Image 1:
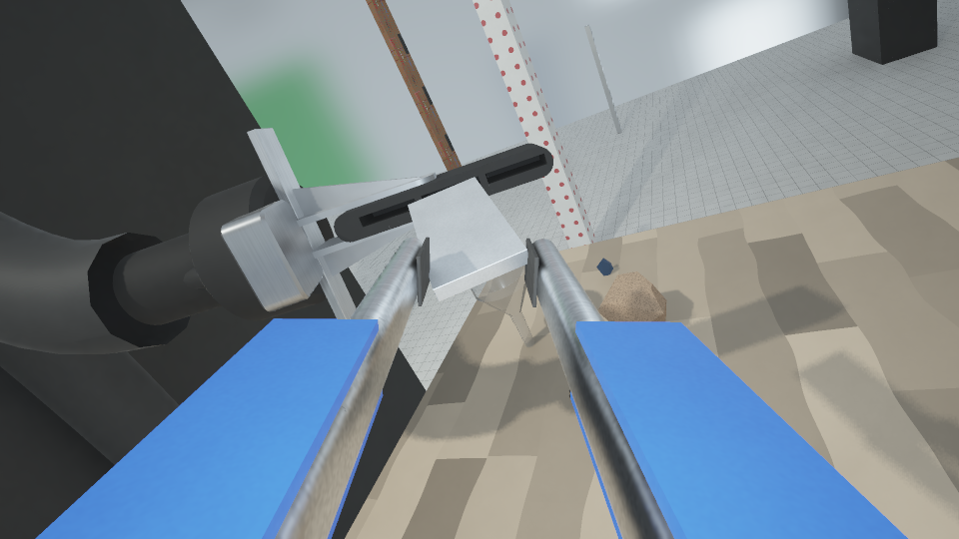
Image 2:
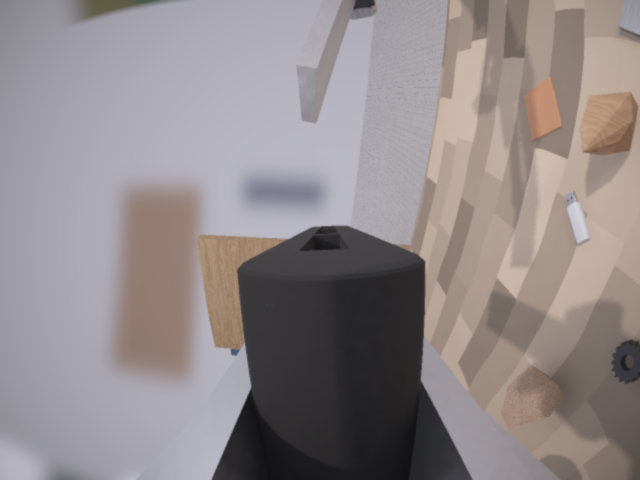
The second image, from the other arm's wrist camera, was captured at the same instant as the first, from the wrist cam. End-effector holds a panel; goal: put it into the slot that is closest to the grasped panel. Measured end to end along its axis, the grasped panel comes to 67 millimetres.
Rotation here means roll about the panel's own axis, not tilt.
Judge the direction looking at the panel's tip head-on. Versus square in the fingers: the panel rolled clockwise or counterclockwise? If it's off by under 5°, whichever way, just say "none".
Clockwise
